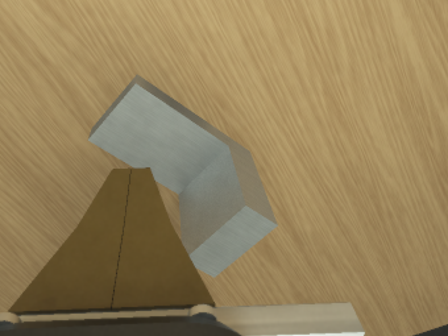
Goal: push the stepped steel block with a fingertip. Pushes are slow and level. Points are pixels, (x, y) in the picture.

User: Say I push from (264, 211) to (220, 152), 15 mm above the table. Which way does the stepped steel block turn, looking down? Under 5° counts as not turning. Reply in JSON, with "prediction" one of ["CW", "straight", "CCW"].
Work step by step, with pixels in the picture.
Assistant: In the picture, it goes mostly up.
The center of mass is at (195, 174). Projected to the push's height, it's at (194, 169).
The push's line passes right of the center of mass.
Pushing up, right of the center of mass, turns it counterclockwise.
Answer: {"prediction": "CCW"}
